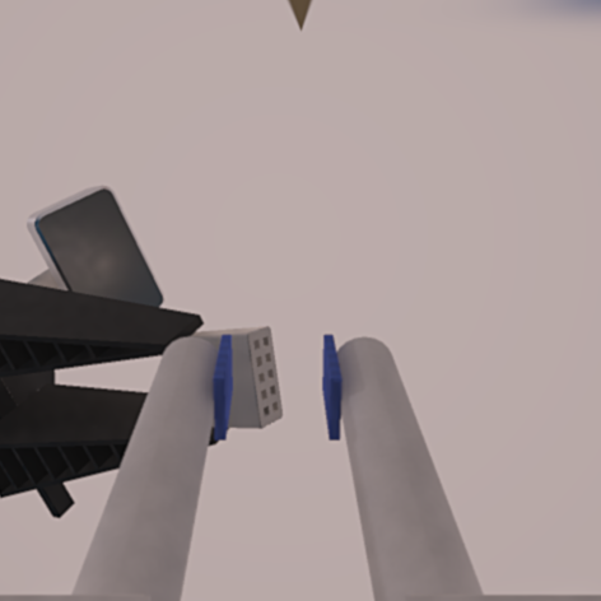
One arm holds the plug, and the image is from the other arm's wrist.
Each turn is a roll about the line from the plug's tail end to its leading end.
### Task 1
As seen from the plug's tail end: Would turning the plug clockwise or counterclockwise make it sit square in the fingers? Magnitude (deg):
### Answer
clockwise, 22°
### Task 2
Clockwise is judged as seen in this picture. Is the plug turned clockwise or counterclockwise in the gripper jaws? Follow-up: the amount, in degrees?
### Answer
clockwise, 22°
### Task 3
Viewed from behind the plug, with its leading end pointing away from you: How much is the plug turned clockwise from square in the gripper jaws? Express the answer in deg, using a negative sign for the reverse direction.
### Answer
-22
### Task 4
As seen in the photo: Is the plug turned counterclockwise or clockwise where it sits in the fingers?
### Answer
clockwise
